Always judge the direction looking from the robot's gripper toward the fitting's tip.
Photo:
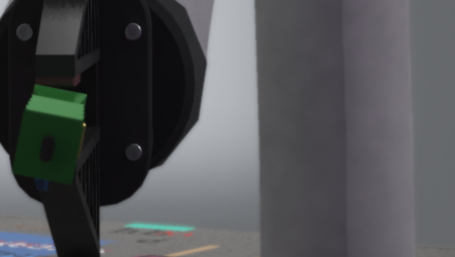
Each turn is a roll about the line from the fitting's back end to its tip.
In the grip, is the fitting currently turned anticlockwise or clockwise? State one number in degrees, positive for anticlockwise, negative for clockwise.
11
